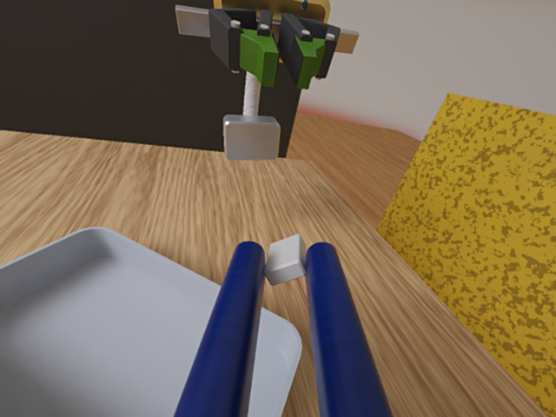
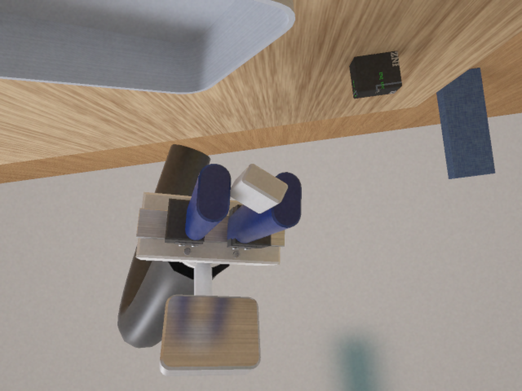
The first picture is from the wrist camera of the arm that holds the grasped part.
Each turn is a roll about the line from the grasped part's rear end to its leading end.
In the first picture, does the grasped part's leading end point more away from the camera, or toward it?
away
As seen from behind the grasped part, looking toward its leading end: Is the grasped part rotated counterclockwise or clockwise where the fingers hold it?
counterclockwise
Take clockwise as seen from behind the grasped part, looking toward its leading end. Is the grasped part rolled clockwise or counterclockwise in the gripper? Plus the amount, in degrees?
counterclockwise, 25°
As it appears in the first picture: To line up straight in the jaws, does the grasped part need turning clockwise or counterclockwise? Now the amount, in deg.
clockwise, 25°
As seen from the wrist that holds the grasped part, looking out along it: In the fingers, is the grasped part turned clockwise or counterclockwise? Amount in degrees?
counterclockwise, 25°
